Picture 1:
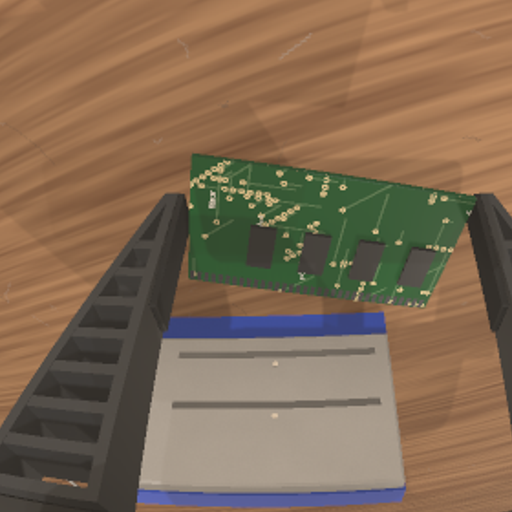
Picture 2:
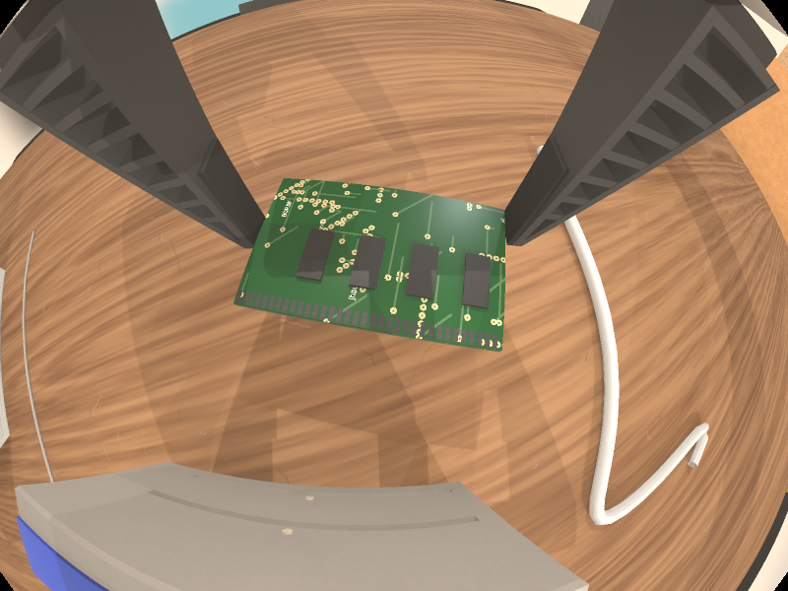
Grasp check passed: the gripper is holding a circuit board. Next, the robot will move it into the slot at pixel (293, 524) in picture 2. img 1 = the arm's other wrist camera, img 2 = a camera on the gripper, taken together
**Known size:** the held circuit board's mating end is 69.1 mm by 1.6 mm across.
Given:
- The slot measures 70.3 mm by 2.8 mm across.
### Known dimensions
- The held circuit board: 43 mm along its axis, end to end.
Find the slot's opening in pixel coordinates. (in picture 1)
(274, 404)
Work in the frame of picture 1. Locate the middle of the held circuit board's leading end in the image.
(309, 293)
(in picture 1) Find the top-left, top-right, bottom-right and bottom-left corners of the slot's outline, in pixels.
(173, 401), (379, 397), (380, 404), (172, 408)
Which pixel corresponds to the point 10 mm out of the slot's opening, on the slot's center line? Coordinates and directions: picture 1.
(272, 390)
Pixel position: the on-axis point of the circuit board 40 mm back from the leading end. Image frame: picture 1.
(336, 184)
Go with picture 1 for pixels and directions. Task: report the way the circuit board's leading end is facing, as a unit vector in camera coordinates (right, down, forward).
[-0.19, 0.71, 0.68]
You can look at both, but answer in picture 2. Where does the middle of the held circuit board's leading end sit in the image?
(360, 329)
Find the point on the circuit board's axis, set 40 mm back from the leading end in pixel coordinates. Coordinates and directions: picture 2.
(389, 196)
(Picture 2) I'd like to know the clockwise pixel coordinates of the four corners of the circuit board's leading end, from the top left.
(237, 304), (497, 350), (494, 351), (239, 306)
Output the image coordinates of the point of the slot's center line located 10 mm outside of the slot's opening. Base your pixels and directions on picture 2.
(289, 477)
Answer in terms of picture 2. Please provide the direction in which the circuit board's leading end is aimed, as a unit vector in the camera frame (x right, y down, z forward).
[-0.17, 0.93, -0.33]
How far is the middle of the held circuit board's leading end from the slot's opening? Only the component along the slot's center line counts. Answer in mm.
41.7 mm
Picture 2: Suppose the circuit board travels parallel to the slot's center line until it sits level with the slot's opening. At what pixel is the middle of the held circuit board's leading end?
(363, 504)
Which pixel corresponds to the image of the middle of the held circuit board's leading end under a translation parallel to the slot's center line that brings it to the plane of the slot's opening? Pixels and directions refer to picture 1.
(312, 369)
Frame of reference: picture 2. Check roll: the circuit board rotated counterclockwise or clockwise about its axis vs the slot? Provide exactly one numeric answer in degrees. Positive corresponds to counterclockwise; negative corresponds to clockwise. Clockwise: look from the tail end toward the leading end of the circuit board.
-2
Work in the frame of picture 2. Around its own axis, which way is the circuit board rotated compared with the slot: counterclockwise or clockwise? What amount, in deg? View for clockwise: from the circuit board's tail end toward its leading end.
Clockwise, 2°
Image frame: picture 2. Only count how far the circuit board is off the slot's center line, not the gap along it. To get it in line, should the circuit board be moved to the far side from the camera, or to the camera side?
To the camera side, 11.6 mm.
